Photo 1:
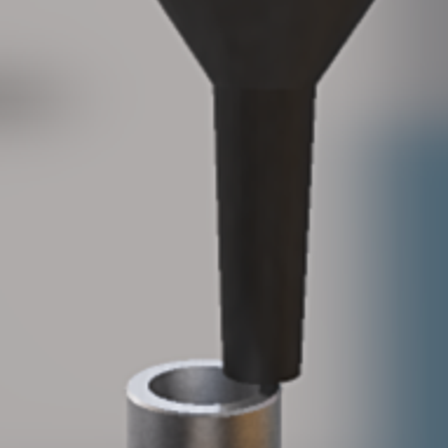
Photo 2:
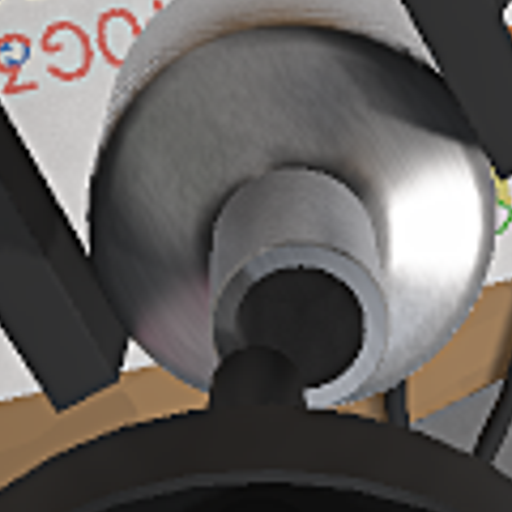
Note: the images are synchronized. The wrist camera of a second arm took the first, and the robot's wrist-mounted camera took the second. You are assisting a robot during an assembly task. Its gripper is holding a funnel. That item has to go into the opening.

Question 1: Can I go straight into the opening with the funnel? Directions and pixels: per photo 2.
No. Shift the funnel 4.8 mm right and 6.6 mm closer to the camera. Then guide it straight in.
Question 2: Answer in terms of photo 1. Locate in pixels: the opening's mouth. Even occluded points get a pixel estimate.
(204,384)
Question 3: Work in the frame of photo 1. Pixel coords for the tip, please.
(261,371)
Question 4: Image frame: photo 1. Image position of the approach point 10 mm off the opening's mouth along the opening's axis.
(204,305)
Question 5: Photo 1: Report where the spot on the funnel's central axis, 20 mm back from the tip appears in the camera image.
(263,214)
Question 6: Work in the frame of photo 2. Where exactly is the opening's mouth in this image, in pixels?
(299,328)
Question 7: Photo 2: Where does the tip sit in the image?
(256,390)
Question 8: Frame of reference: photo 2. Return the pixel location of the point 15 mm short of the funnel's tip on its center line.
(258,451)
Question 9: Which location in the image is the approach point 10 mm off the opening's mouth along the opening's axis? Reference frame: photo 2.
(302,365)
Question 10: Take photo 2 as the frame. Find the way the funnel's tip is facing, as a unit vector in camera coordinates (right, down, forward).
[0.01, -0.21, 0.98]
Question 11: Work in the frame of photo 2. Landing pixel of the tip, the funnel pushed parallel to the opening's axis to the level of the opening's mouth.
(256,388)
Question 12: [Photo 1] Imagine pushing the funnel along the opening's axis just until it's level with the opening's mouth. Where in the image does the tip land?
(261,374)
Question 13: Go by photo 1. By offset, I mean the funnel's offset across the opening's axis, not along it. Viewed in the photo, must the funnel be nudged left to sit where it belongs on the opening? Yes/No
Yes
